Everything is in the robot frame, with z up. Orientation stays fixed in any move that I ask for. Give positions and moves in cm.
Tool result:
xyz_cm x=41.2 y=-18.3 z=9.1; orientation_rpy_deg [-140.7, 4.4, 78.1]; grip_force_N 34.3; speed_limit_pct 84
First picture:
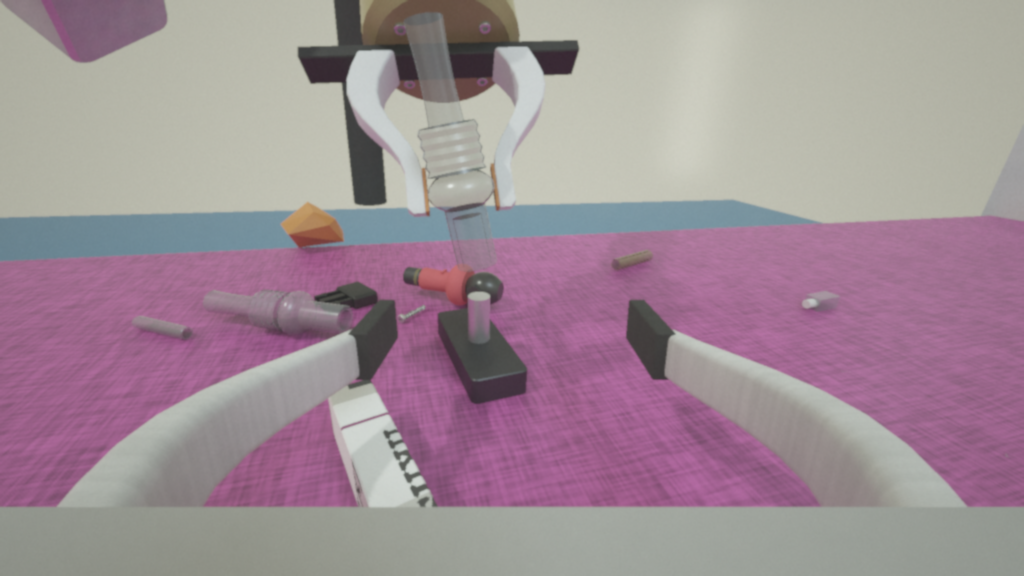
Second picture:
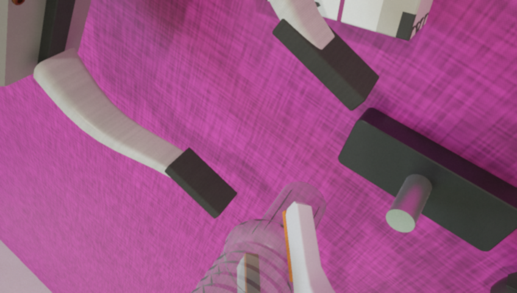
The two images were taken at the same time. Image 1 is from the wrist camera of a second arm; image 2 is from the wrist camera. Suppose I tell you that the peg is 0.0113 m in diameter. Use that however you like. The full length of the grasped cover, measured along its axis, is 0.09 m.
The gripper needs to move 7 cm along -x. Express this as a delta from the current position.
x=-7.0 y=0.0 z=0.0

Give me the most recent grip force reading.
34.3 N
